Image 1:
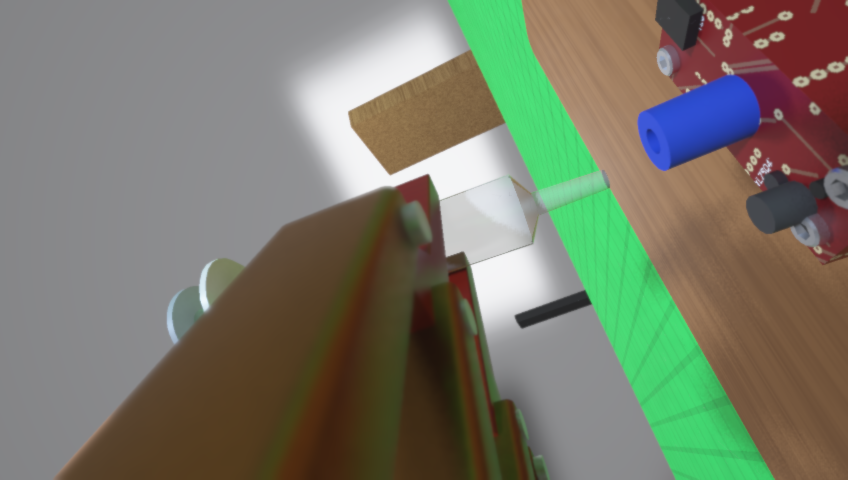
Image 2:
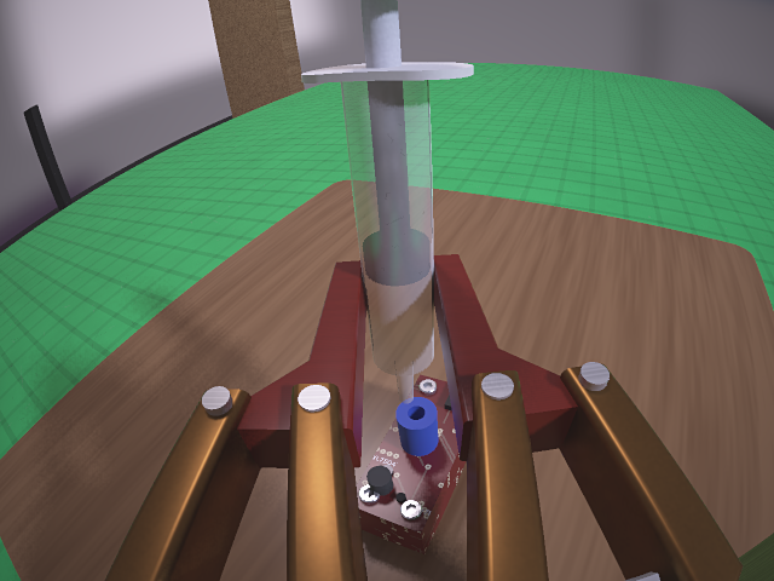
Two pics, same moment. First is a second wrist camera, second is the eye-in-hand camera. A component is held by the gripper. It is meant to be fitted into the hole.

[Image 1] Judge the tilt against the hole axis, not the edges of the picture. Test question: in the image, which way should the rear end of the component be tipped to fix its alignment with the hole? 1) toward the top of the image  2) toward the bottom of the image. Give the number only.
2
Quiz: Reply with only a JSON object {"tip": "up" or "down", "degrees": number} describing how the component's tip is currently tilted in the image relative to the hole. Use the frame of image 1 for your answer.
{"tip": "down", "degrees": 3}
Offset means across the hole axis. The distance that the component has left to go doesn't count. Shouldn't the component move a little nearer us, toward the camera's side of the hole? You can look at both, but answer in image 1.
No
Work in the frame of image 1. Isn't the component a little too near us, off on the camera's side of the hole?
Yes
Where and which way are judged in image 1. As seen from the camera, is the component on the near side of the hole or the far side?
near
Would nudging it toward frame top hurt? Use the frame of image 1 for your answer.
No
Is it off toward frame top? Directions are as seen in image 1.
No
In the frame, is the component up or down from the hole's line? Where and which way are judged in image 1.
It's down from the line in the frame.
